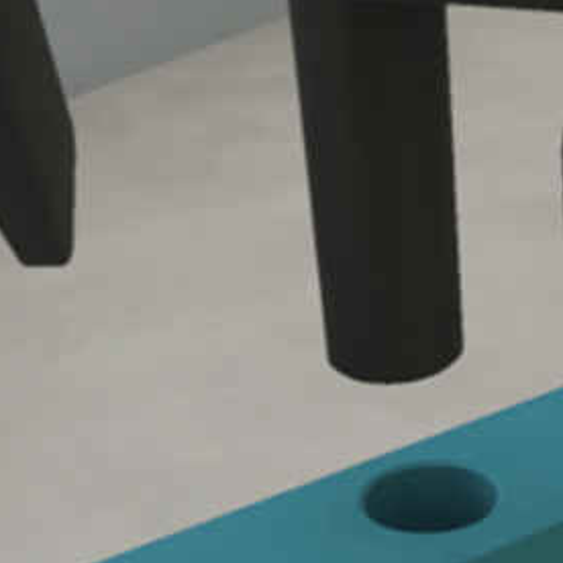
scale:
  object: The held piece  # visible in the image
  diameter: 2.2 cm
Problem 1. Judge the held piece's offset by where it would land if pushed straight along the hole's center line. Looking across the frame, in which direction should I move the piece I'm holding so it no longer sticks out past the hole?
To the right.

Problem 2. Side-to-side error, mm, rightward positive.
-3.9 mm
